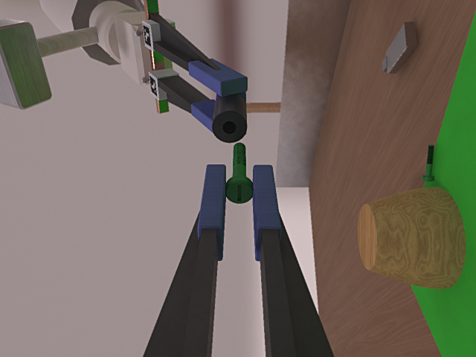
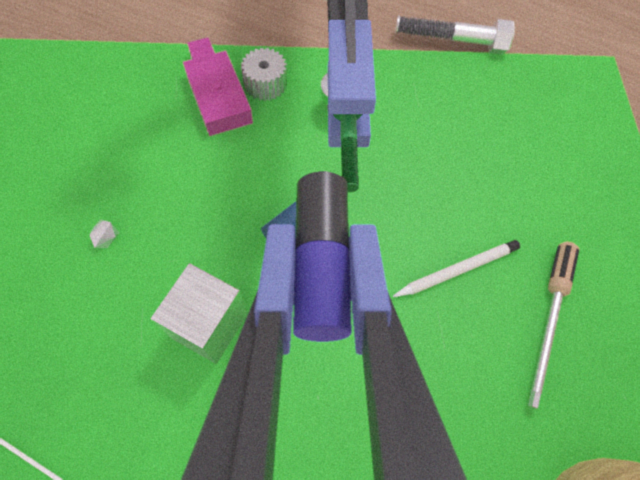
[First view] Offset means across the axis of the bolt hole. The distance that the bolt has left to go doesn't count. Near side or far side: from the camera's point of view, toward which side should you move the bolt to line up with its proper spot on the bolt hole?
Near side

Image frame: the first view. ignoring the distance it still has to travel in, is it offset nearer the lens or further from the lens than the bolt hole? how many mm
further from the lens, 9 mm

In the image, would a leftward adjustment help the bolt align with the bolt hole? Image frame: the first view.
Yes
